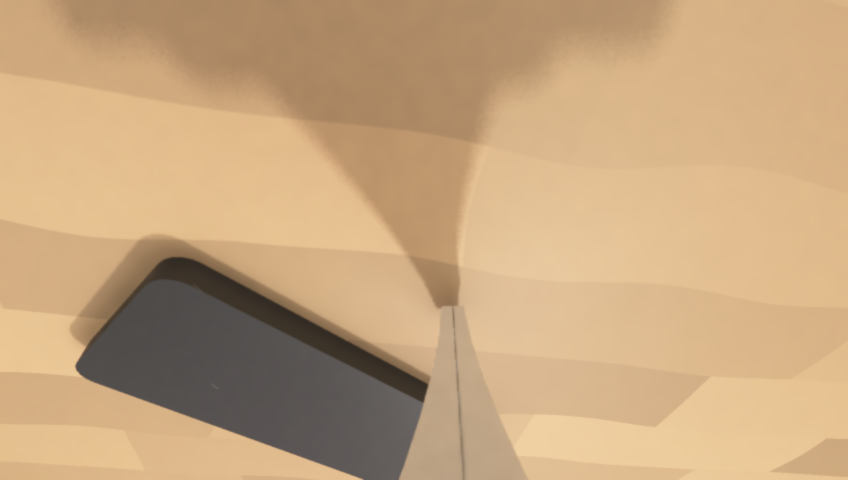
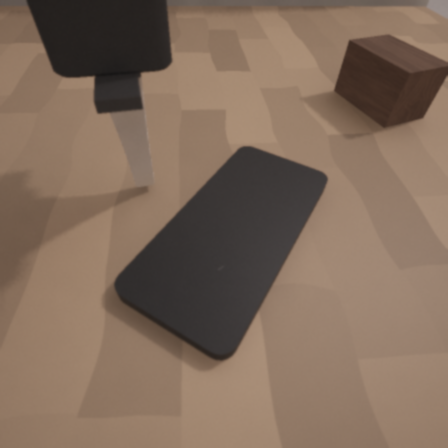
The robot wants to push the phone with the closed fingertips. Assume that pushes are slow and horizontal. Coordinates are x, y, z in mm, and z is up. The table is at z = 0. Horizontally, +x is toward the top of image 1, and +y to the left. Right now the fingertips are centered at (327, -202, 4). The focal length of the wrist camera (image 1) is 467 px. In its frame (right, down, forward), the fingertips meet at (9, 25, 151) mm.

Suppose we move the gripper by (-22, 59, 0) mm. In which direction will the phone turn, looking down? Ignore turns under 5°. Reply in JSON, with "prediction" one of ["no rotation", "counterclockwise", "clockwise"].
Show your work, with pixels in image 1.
The push goes from (451, 316) to (282, 355).
In image 1, it goes mostly left.
The center of mass is at (310, 400).
The push's line passes above the center of mass.
Pushing left, above the center of mass, turns it counterclockwise.
Answer: {"prediction": "counterclockwise"}

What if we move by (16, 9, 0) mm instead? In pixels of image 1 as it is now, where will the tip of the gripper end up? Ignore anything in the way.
(423, 283)
